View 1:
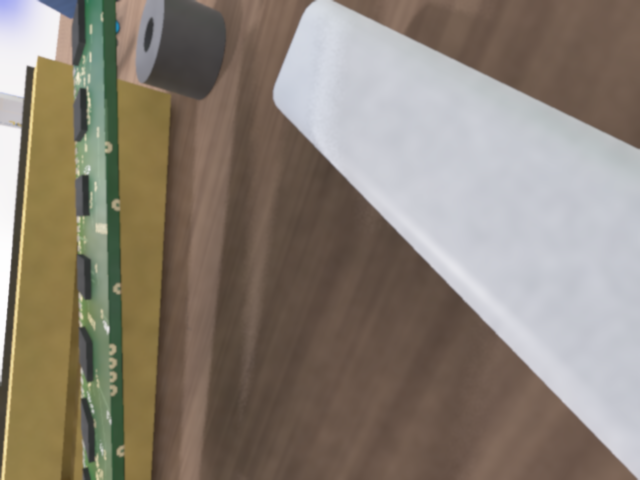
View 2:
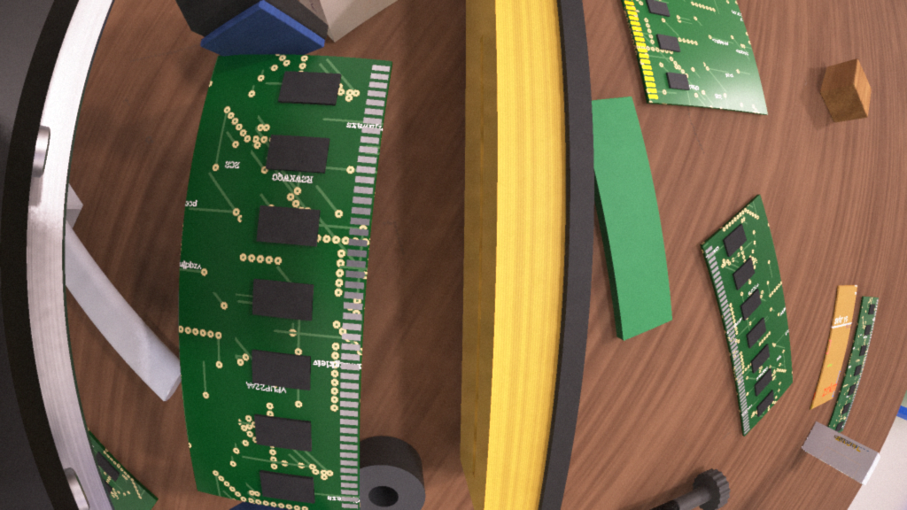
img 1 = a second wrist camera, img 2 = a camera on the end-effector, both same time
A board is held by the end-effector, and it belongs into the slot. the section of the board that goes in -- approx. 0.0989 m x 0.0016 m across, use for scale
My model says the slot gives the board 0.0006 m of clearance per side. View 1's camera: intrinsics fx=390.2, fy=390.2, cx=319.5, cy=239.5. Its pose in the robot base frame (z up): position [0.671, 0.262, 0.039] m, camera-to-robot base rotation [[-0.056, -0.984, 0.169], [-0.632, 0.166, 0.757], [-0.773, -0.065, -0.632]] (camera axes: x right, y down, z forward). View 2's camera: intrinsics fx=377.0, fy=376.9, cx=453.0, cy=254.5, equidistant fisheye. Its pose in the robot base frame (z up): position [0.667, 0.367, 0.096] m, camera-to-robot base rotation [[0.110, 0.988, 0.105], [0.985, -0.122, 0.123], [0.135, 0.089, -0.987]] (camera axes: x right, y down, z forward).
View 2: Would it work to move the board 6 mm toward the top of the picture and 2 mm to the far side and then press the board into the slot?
No. Tilt the board's back end 5 degrees toward the bottom of the picture and 3 degrees to the far side, pivoting on its leading end. Twist it 5 degrees clockwise, as seen from its back end. Then make that move, and guide it straight in.
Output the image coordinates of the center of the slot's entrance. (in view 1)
[80, 289]
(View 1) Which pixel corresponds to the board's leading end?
[82, 268]
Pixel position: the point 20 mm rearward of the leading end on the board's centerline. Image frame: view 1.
[95, 280]
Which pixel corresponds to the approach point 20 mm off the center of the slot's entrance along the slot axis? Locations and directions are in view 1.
[94, 294]
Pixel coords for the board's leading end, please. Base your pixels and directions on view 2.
[364, 303]
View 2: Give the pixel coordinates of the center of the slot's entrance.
[480, 271]
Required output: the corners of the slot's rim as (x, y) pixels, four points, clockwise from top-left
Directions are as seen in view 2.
[483, 39], [474, 474], [472, 467], [480, 45]
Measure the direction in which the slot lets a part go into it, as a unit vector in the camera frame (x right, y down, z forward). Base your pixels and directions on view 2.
[0.99, 0.00, 0.14]
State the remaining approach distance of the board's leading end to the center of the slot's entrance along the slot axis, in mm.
23 mm
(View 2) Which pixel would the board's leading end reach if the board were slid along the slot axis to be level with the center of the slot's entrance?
[482, 302]
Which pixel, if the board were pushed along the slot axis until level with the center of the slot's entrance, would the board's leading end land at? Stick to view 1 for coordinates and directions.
[68, 267]
